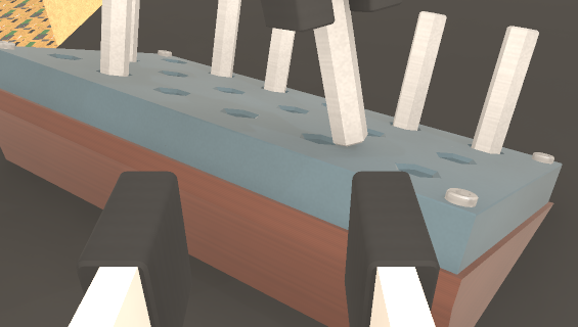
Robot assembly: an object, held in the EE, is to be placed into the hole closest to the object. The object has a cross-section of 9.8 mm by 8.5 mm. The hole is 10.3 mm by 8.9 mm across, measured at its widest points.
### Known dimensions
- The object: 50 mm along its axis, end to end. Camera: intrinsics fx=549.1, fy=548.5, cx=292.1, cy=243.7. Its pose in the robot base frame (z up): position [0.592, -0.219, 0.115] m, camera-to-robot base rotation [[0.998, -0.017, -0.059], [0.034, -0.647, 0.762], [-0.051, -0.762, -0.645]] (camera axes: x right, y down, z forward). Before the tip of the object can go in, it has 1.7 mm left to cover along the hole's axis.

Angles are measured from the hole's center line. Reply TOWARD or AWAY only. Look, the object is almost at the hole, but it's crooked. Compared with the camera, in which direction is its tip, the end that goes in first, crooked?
AWAY
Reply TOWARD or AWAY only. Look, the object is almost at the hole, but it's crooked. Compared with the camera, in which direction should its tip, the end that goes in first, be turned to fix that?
TOWARD
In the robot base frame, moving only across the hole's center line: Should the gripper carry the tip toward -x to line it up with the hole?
Yes
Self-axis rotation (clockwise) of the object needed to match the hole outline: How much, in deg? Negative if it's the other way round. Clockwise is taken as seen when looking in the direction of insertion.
-14.0
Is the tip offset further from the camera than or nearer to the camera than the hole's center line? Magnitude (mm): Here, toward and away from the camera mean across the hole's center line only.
2.5 mm nearer
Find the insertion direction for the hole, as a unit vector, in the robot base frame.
[-0.21, -0.29, -0.93]
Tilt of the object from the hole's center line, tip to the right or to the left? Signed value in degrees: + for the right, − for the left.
20.2
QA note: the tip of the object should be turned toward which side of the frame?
Left
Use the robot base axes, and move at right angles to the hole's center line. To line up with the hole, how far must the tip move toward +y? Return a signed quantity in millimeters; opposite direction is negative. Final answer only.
3.4
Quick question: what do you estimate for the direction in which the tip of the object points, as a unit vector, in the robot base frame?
[0.16, -0.18, -0.97]
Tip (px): (350, 140)
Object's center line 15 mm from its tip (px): (342, 86)
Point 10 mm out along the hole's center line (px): (327, 103)
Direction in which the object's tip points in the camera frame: [0.20, 0.85, 0.48]
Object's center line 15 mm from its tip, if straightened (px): (362, 84)
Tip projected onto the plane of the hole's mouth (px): (349, 146)
